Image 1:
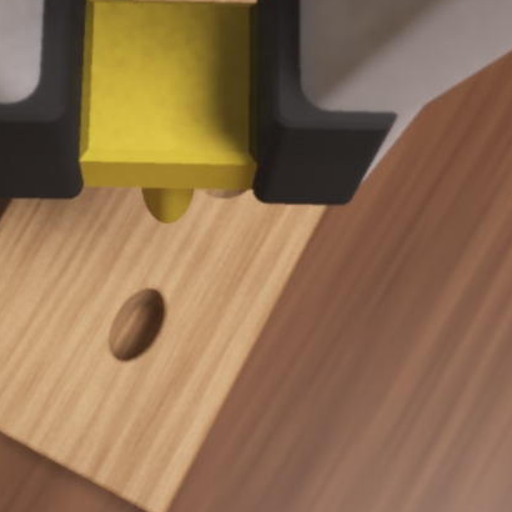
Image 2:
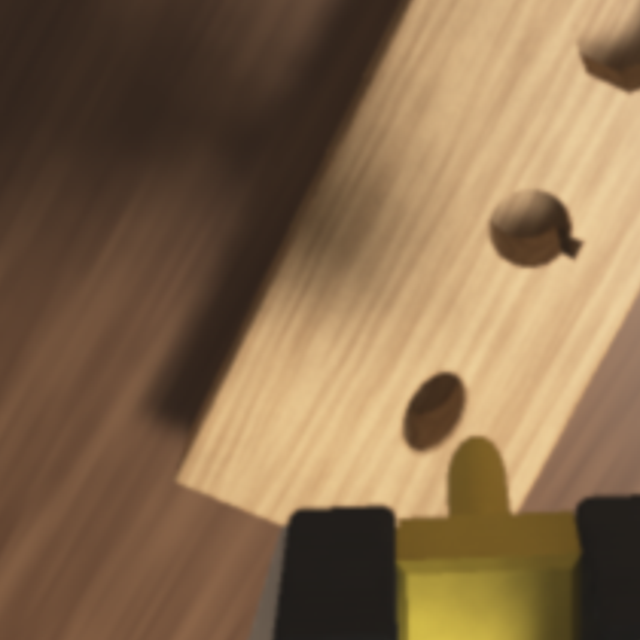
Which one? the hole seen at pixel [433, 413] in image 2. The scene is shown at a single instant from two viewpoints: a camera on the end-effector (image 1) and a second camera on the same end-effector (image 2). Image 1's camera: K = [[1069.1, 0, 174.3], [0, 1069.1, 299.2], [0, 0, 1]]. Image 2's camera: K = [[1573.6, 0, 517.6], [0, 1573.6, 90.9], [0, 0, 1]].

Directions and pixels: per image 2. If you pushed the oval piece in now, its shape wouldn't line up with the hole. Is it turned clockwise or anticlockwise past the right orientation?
It's turned anticlockwise past it.
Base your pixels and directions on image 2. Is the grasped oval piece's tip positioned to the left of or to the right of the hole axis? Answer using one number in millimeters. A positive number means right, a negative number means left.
5.6
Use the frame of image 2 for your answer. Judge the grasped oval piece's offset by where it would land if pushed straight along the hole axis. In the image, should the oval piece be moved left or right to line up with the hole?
Left
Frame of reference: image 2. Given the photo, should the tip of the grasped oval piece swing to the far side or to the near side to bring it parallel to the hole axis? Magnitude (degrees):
1 degree to the far side
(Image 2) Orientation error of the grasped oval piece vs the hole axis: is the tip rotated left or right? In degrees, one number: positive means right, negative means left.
-1
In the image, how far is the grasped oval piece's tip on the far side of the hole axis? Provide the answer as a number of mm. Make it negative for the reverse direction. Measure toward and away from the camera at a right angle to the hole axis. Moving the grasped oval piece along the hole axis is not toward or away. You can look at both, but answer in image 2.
-11.3
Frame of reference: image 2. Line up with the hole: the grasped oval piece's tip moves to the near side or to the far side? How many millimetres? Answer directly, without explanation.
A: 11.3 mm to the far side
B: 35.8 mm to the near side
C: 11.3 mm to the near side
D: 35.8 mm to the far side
A
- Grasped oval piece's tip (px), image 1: [168, 176]
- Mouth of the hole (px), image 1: [136, 323]
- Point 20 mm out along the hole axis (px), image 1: [131, 295]
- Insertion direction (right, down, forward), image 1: [0.01, 0.23, 0.97]
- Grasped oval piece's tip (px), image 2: [476, 484]
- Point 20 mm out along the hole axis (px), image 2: [432, 480]
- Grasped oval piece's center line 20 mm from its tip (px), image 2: [485, 578]
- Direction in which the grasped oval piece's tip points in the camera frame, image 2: [-0.07, -0.27, 0.96]
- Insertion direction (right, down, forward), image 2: [-0.05, -0.26, 0.96]
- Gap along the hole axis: 41.7 mm
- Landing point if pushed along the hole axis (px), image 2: [469, 341]
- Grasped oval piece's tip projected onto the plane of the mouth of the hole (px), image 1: [170, 259]
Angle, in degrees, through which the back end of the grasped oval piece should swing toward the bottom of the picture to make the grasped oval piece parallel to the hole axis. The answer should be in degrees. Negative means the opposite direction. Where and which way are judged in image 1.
-1
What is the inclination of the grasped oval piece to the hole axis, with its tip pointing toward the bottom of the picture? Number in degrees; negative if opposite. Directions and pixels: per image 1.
-1
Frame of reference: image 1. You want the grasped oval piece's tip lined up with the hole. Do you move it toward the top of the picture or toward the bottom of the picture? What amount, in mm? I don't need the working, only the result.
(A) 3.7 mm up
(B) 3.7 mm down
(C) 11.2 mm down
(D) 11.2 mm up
C
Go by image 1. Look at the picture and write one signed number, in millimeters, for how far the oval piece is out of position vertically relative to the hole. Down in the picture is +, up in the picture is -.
-11.2 mm
